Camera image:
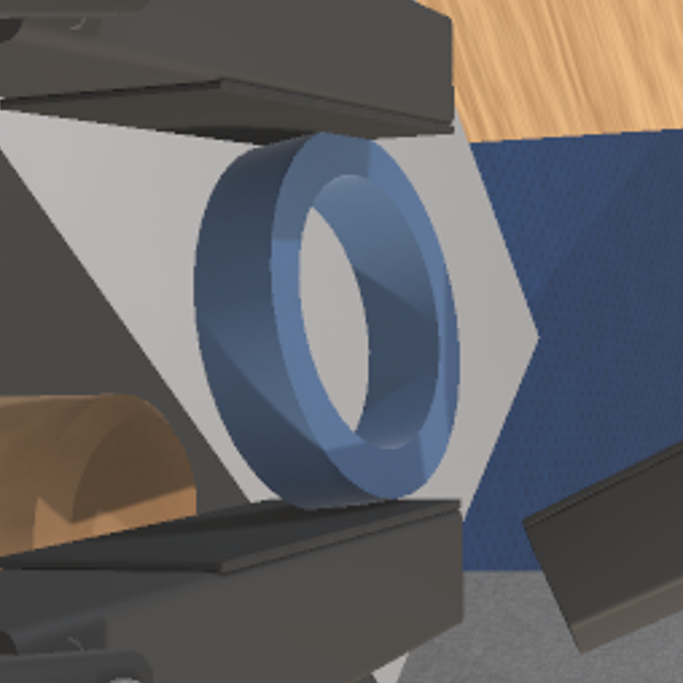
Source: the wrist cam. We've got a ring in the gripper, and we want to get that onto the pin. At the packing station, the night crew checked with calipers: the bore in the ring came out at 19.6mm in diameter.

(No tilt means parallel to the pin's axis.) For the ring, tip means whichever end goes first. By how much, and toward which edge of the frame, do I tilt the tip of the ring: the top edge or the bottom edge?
9° toward the top edge
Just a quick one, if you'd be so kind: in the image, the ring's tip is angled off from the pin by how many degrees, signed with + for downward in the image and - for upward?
+9°
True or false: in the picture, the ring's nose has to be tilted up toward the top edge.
True
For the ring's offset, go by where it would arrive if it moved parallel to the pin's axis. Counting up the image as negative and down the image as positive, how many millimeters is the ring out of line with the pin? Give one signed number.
-13.7 mm
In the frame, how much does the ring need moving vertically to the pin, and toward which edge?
13.7 mm, toward the bottom edge
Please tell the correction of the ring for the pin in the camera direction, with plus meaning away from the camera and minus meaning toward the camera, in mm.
-1.8 mm
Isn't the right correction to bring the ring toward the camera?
Yes
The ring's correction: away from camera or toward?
Toward the camera.
